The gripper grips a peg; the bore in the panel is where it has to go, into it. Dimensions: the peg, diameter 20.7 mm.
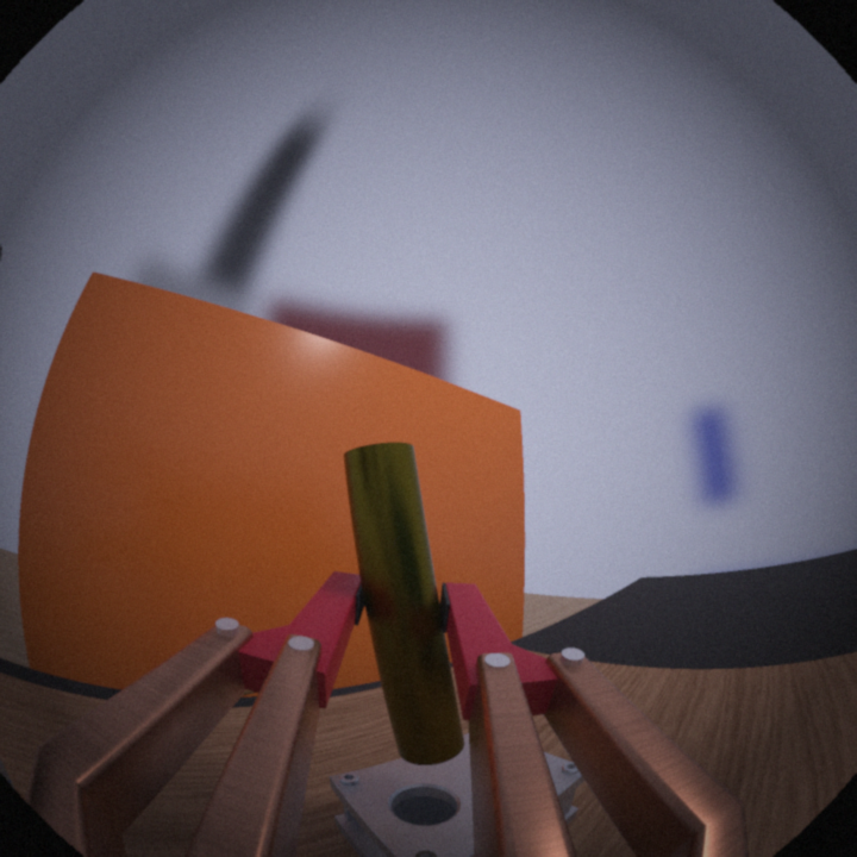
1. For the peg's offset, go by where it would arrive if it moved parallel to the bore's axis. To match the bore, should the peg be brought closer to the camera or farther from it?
Closer

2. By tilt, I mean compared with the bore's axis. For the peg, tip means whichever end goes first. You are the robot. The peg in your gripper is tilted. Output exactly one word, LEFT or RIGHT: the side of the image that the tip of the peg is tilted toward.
RIGHT

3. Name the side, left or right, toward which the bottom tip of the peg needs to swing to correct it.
left

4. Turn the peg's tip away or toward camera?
toward
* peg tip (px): [431, 746]
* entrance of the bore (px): [424, 803]
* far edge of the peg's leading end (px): [431, 729]
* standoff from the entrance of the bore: 26.6 mm
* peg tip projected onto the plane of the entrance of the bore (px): [429, 798]
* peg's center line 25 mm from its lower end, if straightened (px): [433, 682]
